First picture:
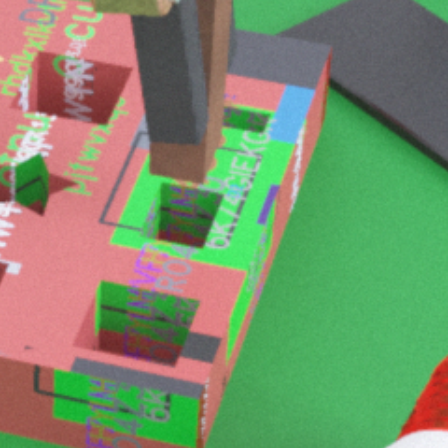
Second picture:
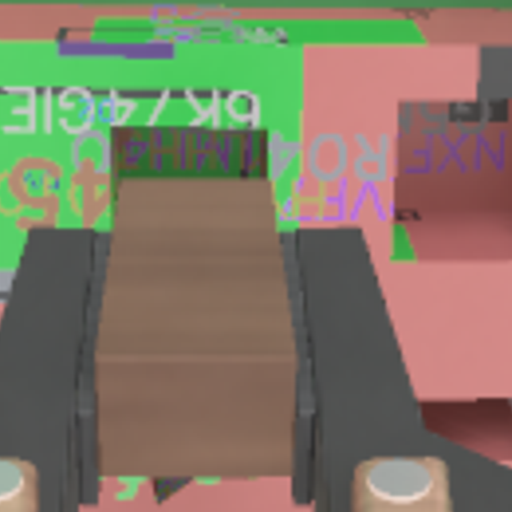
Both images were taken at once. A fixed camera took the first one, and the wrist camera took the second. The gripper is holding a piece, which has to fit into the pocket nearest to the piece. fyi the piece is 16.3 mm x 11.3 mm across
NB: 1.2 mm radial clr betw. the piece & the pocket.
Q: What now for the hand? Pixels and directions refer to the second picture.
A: It's lined up and straight, so guide it straight in.
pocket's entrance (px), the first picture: [181, 214]
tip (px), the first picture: [185, 156]
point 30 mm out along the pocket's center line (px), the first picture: [188, 99]
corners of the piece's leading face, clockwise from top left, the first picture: [167, 127], [222, 137], [203, 185], [148, 175]
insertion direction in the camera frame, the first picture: [0.03, 0.76, 0.65]
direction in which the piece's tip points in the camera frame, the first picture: [0.03, 0.76, 0.65]
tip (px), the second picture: [195, 227]
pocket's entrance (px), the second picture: [189, 181]
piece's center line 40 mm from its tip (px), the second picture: [195, 387]
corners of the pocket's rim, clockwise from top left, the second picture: [110, 125], [268, 127], [265, 235], [111, 233]
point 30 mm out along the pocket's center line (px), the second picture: [187, 275]
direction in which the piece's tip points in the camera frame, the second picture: [0.00, -0.14, 0.99]
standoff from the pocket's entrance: 16.2 mm
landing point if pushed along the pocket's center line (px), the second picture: [195, 180]
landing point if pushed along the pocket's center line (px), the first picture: [181, 217]
